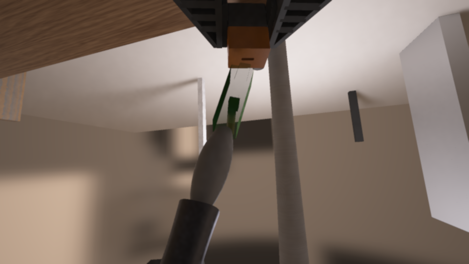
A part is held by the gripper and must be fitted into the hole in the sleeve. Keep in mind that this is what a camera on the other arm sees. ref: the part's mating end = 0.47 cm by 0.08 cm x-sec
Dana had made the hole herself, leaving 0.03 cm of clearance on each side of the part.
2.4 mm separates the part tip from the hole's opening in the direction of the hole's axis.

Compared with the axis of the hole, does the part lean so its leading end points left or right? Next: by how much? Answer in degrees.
10° right
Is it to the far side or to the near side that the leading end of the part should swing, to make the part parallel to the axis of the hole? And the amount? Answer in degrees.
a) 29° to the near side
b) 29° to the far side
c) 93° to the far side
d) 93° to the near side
a
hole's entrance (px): (247, 59)
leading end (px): (245, 64)
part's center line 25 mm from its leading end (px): (233, 100)
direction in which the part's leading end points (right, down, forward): [0.19, -0.72, 0.66]
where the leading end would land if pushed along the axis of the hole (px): (245, 59)
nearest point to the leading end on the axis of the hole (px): (248, 64)
